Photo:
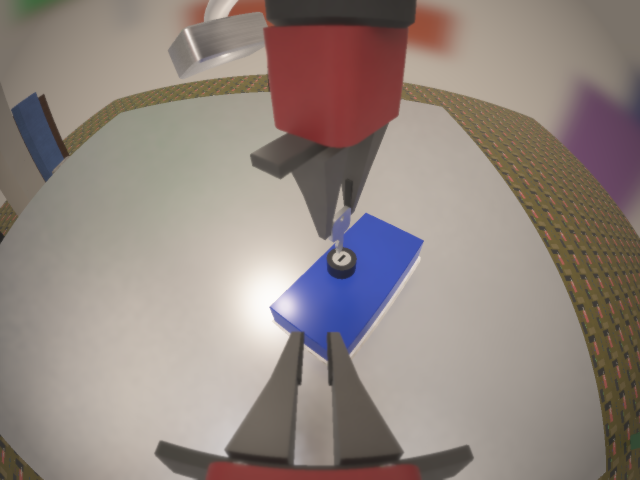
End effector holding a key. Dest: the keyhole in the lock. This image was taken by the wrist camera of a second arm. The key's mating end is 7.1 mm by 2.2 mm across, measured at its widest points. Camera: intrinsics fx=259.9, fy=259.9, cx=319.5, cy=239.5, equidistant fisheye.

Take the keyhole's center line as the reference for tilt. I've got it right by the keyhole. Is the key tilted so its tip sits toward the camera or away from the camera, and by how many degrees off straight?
Tip away from the camera, 4°

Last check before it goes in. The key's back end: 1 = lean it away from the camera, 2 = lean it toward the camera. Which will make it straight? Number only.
1

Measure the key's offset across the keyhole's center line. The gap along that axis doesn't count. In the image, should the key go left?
No

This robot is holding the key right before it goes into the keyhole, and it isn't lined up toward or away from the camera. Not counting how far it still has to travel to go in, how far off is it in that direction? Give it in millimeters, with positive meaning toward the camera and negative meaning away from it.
-1.5 mm
